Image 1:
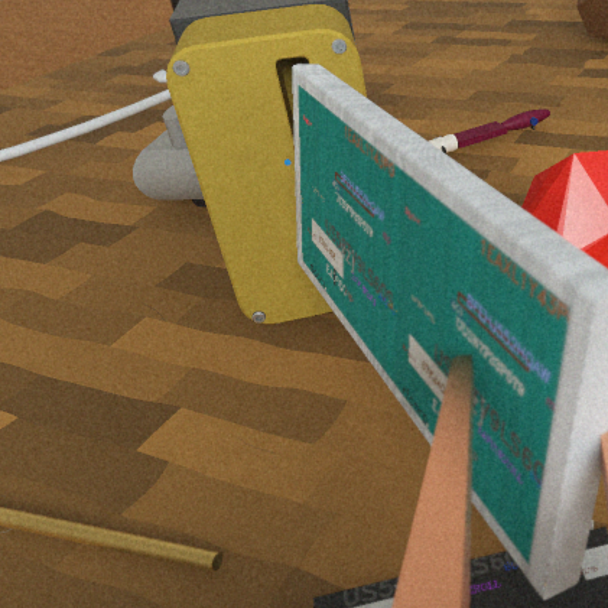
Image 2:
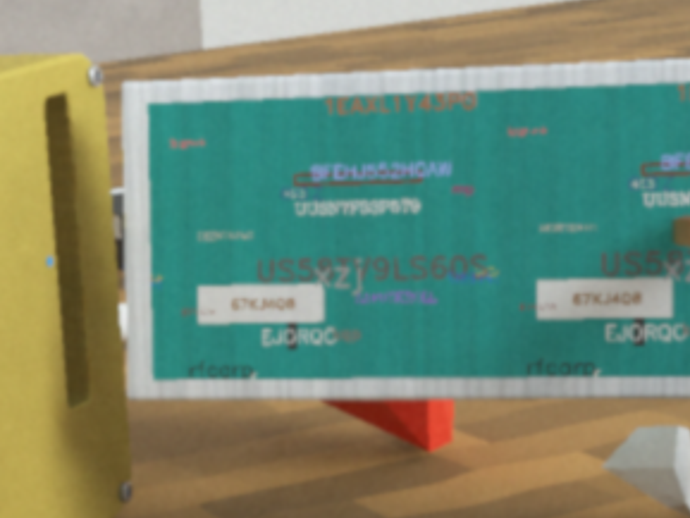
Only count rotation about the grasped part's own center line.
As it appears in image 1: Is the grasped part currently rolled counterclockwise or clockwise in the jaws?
clockwise
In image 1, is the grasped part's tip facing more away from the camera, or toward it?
away
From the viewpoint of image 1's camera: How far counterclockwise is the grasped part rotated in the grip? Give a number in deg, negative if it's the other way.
-11
